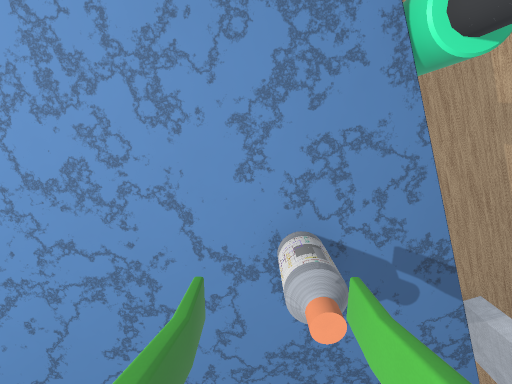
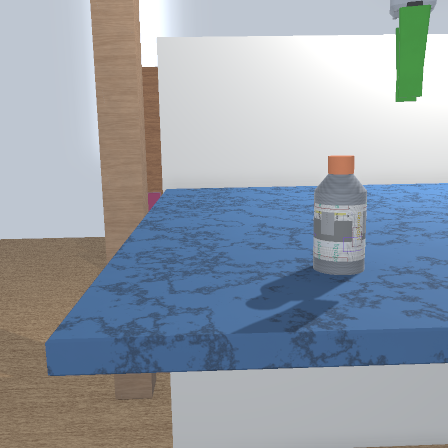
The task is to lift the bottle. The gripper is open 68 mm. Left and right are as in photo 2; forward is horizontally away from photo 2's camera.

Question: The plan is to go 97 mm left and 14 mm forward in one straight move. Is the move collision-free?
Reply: Yes.
